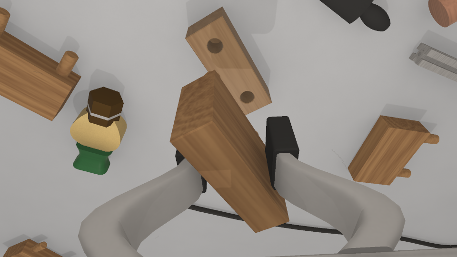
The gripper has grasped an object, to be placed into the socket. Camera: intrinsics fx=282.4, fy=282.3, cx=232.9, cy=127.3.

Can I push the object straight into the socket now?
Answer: Yes. It's lined up and straight, so push it straight in.
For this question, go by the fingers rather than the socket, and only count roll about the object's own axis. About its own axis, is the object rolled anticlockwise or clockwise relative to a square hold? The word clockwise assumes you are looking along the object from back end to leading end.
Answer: Anticlockwise
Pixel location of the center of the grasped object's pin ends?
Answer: [233, 108]
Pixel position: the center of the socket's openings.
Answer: [232, 73]
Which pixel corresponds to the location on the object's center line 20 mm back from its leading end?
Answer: [234, 137]
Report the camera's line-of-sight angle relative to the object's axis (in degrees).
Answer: 33.6
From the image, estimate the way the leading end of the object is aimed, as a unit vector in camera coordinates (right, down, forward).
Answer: [-0.03, -0.61, 0.79]
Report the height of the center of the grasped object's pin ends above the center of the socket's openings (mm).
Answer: 33.2
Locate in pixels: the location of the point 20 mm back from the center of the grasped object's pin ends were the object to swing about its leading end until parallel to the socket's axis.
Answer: [234, 138]
